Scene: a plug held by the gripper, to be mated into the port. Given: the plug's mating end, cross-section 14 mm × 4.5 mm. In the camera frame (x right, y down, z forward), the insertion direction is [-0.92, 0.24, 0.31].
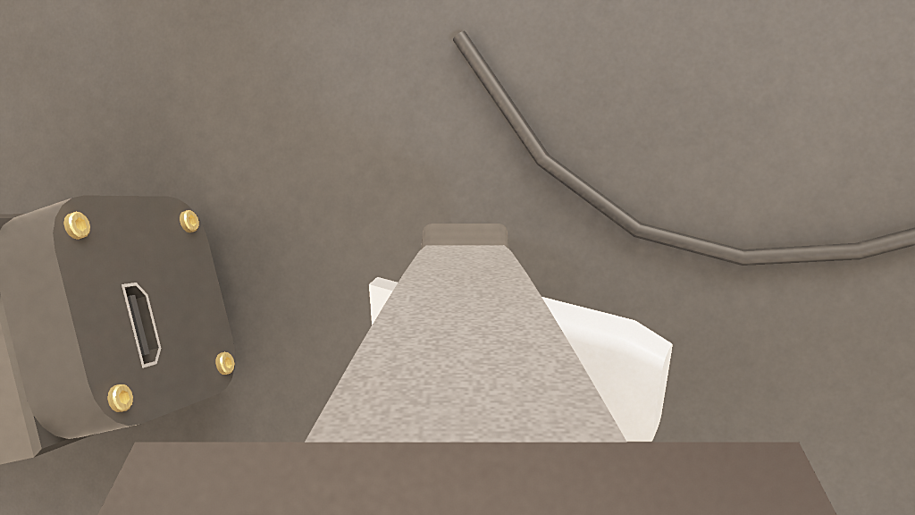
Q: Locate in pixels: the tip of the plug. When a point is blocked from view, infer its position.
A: (377, 311)

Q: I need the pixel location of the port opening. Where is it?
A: (143, 323)

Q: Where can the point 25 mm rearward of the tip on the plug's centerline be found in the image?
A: (507, 349)

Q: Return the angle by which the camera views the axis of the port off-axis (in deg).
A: 50

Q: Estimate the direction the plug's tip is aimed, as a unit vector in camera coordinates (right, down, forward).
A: [-0.90, -0.22, 0.39]

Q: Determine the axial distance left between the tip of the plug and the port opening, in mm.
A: 42.5

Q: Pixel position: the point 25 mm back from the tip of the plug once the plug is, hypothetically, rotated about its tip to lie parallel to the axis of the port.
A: (510, 278)

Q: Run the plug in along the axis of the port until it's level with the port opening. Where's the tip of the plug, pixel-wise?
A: (181, 359)

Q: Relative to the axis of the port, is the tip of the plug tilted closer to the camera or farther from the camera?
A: farther

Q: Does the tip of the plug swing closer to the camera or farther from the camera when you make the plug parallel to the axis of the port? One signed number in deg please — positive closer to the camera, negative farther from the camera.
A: 7

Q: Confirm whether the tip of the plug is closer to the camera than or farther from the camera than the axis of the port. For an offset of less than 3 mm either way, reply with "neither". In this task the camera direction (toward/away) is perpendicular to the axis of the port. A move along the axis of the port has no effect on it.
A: farther

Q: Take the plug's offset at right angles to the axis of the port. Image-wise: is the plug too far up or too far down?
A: Too far down

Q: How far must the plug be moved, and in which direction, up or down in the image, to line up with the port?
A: 8.3 mm up

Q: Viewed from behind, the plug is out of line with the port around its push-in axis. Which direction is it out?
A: Counterclockwise

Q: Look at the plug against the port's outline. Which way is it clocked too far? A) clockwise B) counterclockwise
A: B
